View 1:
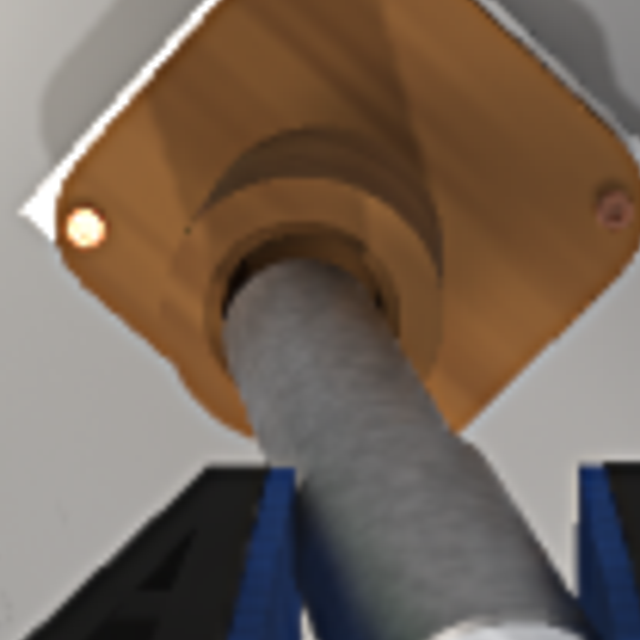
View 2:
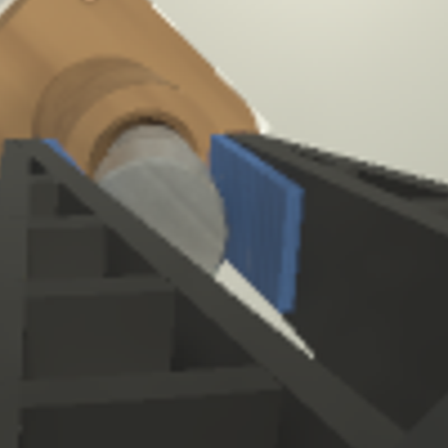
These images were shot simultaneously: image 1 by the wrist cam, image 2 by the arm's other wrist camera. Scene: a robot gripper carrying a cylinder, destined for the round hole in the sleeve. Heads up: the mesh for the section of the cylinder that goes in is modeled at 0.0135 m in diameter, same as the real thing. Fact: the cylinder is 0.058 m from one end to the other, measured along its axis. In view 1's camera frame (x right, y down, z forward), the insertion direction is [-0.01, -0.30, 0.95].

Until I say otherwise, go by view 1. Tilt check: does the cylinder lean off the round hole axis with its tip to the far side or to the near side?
Near side
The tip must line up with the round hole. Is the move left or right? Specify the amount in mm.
0.4 mm right
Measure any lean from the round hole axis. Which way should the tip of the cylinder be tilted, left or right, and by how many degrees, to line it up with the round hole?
Right, 17 degrees
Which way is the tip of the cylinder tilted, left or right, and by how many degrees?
Left, 17 degrees
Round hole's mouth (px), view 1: (301, 317)
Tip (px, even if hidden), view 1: (295, 322)
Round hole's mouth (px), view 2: (144, 166)
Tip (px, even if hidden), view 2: (150, 169)
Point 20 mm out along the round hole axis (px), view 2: (184, 203)
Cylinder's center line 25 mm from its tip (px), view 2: (151, 191)
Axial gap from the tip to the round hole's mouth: 1.6 mm
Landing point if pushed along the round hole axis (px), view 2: (147, 166)
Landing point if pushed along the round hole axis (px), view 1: (296, 316)
